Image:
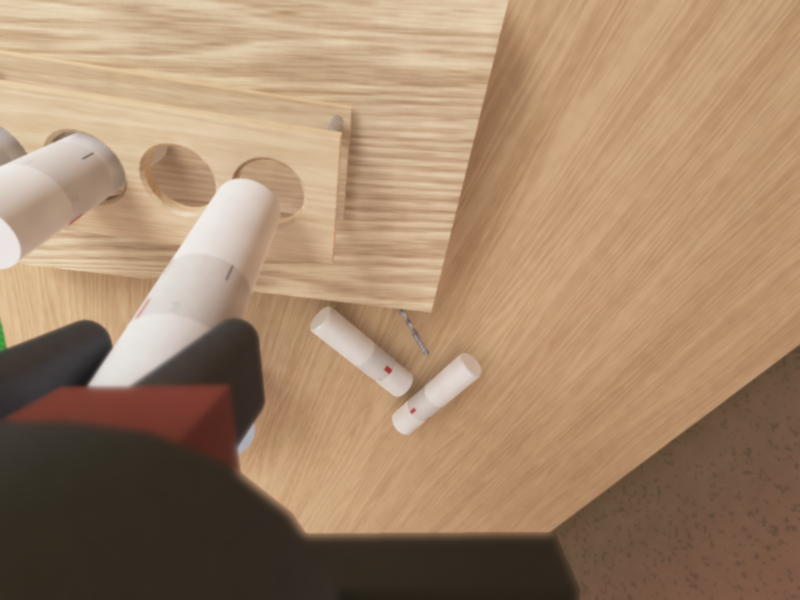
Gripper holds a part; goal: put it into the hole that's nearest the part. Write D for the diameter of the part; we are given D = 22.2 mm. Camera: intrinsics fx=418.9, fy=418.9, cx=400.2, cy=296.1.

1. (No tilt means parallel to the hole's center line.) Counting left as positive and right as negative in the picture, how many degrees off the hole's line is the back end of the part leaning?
-1.7°
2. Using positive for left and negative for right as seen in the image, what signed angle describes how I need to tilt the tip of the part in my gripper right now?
-1.7°
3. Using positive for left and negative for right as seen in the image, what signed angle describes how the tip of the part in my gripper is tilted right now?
1.7°
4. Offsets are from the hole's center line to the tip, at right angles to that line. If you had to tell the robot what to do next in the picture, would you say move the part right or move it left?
I'd say move it right.
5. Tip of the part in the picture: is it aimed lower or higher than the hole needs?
higher
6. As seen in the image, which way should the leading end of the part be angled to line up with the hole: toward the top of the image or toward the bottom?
bottom
